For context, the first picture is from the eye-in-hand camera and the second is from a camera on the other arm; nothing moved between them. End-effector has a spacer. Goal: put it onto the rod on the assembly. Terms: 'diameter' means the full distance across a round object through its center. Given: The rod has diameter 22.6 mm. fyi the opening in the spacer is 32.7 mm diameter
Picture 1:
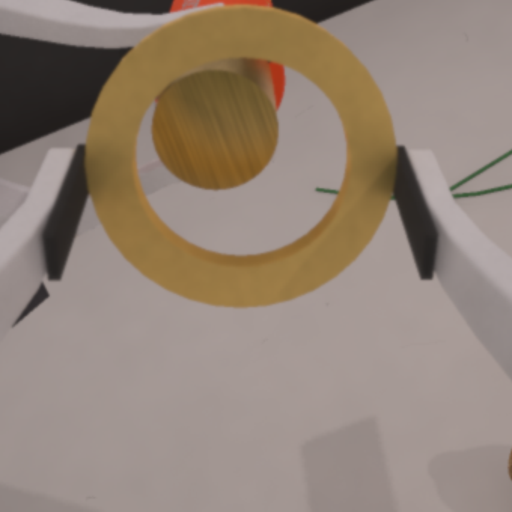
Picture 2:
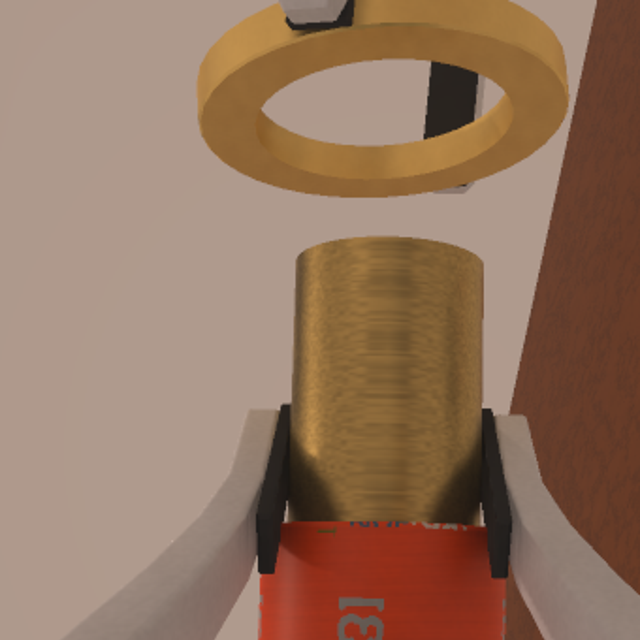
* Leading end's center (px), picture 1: [242, 157]
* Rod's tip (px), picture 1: [215, 131]
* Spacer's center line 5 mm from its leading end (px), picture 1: [242, 166]
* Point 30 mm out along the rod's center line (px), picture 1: [211, 199]
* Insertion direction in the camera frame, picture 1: [-0.04, -0.41, 0.91]
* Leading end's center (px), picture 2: [384, 126]
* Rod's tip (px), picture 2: [389, 266]
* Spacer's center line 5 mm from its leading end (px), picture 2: [382, 89]
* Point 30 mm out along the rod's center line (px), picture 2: [395, 30]
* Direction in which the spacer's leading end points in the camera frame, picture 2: [0.07, 0.99, -0.16]
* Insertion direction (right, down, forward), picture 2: [-0.02, 0.99, -0.12]
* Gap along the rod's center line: 19.9 mm
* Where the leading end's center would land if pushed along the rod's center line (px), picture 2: [381, 278]
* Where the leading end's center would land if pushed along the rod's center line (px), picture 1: [241, 117]
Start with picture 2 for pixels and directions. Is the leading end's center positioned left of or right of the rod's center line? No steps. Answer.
Left
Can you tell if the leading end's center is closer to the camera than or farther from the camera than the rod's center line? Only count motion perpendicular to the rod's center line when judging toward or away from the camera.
Farther
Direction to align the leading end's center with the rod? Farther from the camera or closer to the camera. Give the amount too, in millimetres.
Closer, 5.2 mm
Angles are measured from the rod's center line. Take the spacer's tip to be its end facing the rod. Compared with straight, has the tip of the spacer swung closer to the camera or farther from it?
closer
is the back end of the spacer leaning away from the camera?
yes
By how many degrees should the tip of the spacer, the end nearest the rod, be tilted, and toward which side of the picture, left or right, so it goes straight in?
5° to the left
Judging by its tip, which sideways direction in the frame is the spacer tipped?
Right
